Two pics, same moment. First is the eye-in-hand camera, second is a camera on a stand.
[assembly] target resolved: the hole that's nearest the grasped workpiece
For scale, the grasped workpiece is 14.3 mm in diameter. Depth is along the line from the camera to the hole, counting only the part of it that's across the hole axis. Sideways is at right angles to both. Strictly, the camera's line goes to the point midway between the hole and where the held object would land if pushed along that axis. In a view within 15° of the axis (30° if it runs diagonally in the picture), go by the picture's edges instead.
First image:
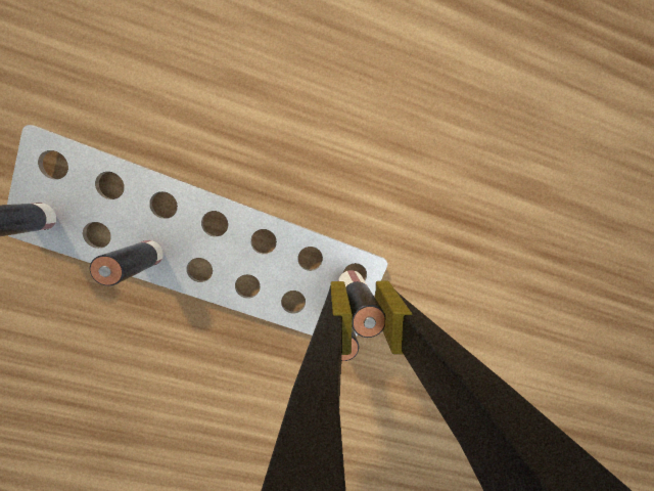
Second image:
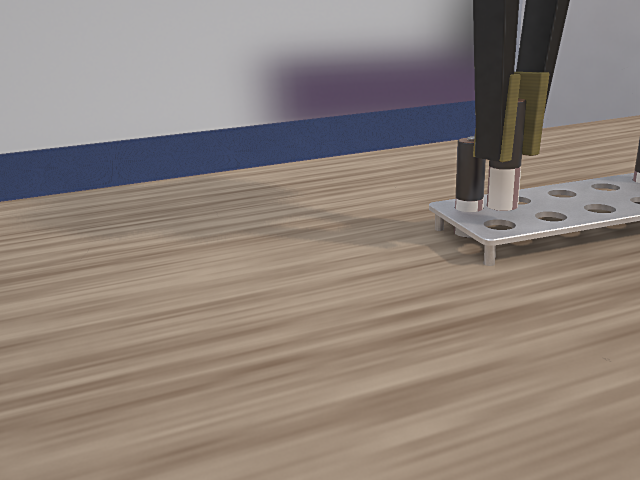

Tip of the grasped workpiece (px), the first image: (350,282)
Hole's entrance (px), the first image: (354,275)
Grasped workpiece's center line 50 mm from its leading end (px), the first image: (369,321)
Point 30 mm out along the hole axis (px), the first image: (364,292)
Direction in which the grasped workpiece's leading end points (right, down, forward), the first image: [-0.07, -0.19, 0.98]
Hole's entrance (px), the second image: (499,224)
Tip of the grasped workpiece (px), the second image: (502,206)
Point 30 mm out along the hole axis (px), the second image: (503,163)
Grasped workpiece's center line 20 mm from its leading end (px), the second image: (504,165)
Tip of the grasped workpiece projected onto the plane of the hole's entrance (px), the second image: (501,221)
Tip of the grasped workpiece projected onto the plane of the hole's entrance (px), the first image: (348,278)
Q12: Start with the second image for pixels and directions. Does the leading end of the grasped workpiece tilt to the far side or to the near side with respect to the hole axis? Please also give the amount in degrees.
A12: 0°
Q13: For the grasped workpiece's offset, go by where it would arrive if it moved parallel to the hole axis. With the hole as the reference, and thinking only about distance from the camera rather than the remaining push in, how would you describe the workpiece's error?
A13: Further from the camera than the target
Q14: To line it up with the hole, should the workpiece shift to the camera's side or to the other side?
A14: the camera's side
